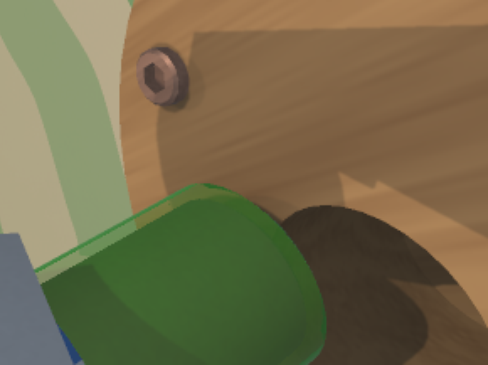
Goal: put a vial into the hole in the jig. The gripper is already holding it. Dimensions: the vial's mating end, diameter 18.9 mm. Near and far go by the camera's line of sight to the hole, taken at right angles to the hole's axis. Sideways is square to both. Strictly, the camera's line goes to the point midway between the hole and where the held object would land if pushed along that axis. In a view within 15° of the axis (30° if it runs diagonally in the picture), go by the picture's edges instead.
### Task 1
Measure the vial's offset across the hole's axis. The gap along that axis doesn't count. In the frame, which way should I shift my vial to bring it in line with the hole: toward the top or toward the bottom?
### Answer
bottom
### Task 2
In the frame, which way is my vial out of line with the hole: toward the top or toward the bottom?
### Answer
top
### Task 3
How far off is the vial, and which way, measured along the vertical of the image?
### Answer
8.3 mm toward the top
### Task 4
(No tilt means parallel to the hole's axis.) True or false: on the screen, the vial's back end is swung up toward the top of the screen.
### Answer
False
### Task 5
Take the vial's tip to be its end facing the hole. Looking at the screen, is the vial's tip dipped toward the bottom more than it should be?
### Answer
No
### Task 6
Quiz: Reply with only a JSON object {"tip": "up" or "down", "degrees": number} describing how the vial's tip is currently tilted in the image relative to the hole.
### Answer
{"tip": "up", "degrees": 6}
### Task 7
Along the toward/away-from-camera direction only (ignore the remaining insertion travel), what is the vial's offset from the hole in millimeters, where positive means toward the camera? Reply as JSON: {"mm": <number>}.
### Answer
{"mm": -8.9}
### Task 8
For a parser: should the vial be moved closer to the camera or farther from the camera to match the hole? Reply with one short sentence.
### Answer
It should be moved closer to the camera.
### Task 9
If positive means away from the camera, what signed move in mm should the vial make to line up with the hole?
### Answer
-8.9 mm
